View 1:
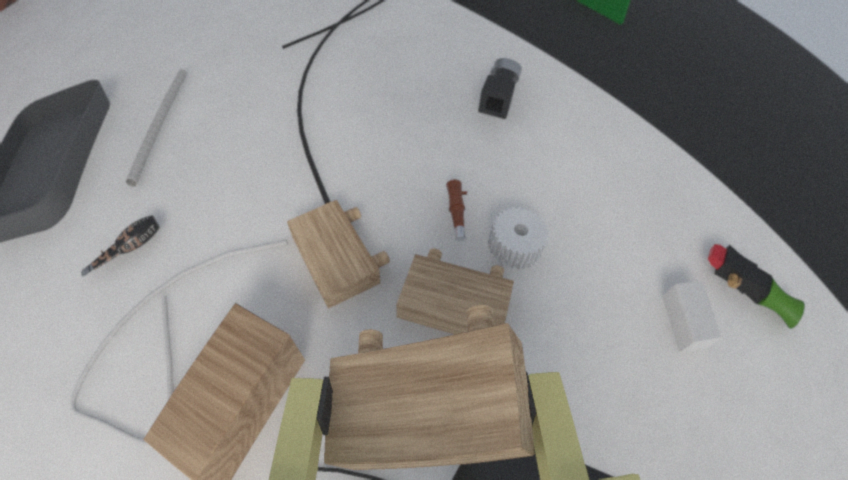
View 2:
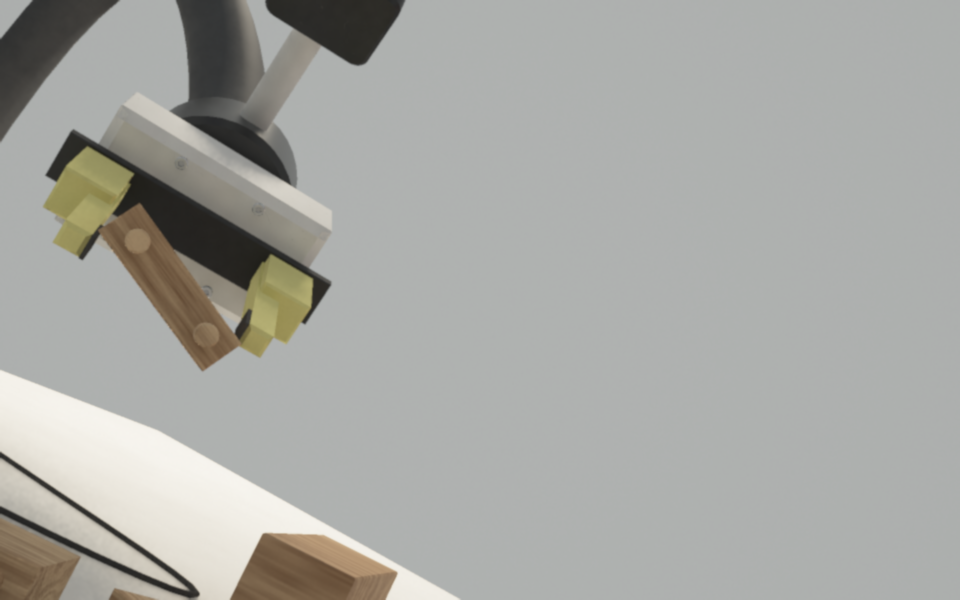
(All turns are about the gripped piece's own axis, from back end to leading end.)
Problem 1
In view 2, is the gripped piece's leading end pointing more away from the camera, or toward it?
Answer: toward
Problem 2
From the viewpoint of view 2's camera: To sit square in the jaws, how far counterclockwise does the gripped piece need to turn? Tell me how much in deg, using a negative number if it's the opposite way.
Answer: 25
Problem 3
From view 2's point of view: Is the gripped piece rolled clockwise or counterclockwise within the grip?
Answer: clockwise
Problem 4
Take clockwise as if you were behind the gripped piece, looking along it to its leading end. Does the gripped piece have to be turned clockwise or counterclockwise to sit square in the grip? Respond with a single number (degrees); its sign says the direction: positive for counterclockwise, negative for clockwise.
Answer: -25
